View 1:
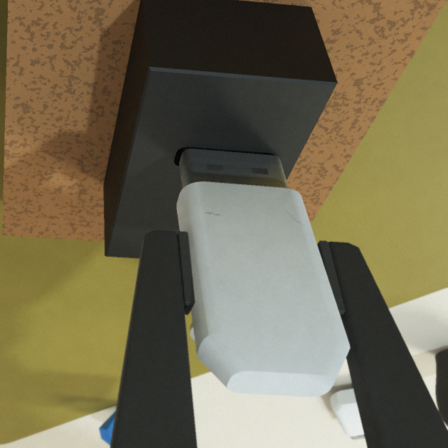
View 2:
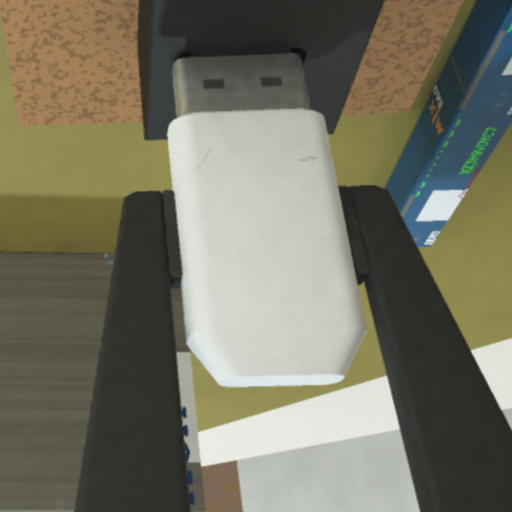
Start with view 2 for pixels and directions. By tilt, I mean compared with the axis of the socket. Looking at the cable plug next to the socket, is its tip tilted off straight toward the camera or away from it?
Its tip is tilted off toward the camera.
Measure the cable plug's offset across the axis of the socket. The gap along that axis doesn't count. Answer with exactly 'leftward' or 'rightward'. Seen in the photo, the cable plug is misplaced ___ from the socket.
leftward
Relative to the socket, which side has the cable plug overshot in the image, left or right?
Left
